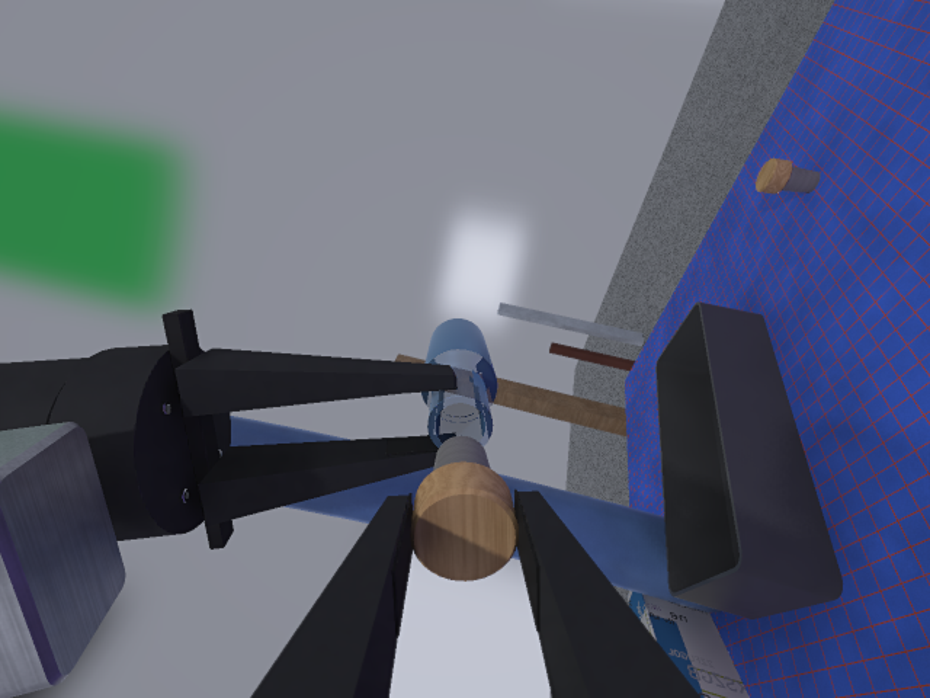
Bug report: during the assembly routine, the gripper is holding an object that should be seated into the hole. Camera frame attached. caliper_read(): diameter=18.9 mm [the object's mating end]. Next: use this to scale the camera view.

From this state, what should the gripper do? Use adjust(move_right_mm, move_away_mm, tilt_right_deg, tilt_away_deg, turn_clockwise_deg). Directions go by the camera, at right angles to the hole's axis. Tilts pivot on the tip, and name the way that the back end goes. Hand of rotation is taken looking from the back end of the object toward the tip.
adjust(0.0, -0.2, 0, -1, 0)
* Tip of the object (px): (461, 459)
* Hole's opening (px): (460, 426)
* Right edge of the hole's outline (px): (485, 425)
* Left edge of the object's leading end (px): (436, 459)
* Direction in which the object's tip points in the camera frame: [-0.01, -0.25, 0.97]
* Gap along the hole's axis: 24 mm
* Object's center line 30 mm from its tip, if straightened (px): (463, 517)
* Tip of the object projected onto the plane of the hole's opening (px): (460, 427)
